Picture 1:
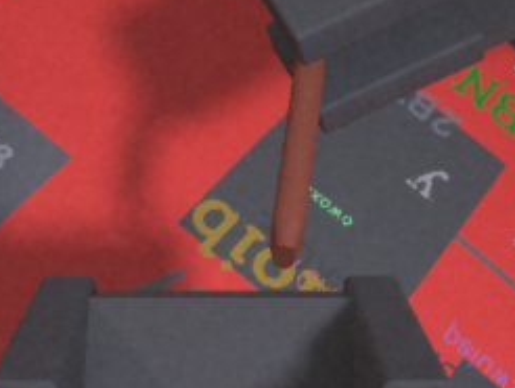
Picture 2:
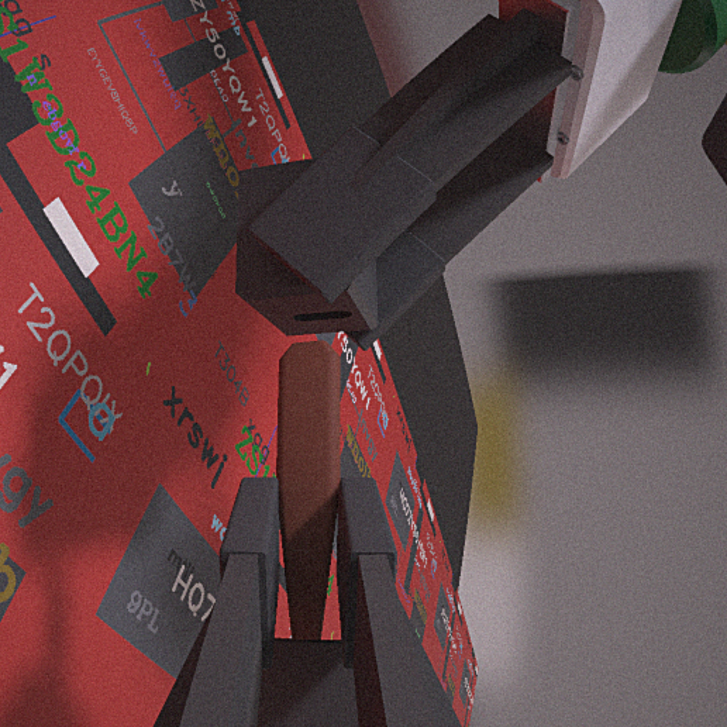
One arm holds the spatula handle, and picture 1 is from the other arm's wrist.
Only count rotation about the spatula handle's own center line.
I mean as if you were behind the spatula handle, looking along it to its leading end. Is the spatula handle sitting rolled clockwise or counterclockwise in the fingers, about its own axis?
Counterclockwise
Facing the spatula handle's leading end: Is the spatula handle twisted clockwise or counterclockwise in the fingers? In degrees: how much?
Clockwise, 15 degrees
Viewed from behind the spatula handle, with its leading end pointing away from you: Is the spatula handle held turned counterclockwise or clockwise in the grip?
Counterclockwise
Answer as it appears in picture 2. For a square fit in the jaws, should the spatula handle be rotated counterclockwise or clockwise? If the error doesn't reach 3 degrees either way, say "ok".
Clockwise
